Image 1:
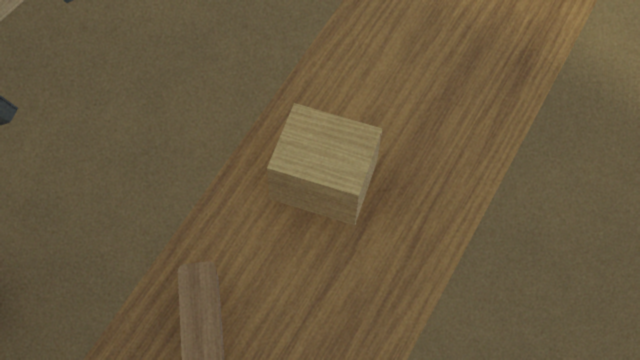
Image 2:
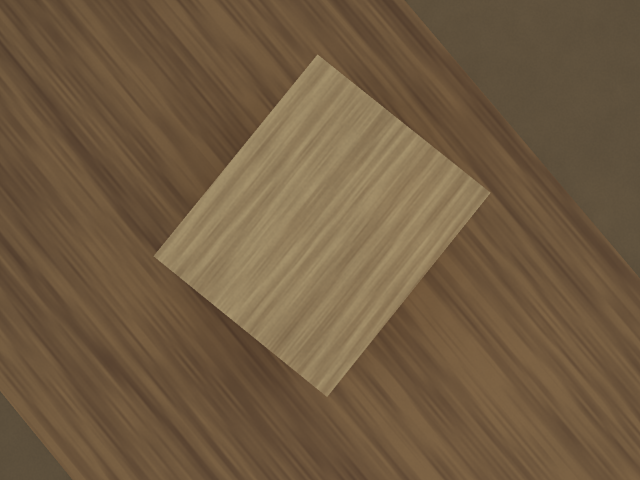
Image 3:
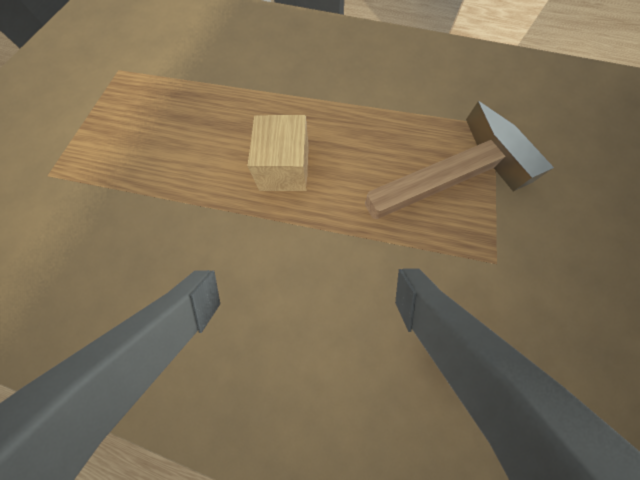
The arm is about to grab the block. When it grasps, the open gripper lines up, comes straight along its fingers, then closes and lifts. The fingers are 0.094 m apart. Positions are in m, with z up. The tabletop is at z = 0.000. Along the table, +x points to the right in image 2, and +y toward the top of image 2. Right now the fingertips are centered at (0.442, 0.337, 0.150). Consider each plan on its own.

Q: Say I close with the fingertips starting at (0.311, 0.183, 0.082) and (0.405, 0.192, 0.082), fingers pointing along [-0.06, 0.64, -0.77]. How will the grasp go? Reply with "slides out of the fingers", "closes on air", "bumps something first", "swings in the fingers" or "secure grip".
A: closes on air

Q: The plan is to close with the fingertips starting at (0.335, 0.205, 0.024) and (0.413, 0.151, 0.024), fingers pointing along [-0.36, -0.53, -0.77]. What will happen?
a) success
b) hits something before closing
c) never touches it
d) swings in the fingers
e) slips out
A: a

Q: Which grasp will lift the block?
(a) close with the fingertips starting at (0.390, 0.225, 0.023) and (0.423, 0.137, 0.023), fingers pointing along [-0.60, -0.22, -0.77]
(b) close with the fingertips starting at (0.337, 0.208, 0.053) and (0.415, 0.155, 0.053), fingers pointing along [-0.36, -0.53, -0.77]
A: (b)

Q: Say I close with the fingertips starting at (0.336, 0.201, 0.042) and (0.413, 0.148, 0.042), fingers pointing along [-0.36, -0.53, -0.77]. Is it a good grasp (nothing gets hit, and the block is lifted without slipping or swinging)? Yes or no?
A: Yes

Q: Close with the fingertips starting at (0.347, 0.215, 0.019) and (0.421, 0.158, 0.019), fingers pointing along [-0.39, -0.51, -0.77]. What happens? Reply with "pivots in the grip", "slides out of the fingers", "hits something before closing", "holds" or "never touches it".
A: holds

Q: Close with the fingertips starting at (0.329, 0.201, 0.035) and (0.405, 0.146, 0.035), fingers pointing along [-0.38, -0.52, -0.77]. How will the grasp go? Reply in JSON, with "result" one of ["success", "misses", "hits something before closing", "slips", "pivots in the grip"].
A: {"result": "success"}

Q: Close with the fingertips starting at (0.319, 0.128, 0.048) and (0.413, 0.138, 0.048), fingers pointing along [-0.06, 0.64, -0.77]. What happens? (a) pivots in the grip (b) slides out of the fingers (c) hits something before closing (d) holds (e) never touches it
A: b

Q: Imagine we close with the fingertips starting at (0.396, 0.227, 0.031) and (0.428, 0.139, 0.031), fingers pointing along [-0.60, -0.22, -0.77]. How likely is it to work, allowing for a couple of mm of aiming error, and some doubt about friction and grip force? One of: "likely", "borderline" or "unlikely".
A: unlikely

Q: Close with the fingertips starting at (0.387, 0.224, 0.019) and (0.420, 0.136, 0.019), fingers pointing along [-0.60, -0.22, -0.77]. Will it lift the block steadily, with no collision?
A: No

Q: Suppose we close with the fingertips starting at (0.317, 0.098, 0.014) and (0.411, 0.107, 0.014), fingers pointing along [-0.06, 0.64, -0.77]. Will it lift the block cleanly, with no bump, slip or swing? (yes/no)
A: no

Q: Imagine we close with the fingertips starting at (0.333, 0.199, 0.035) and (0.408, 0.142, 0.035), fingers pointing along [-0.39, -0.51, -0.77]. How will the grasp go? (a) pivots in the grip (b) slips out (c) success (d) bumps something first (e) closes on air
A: c

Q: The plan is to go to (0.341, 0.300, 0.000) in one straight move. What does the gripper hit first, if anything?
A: The table
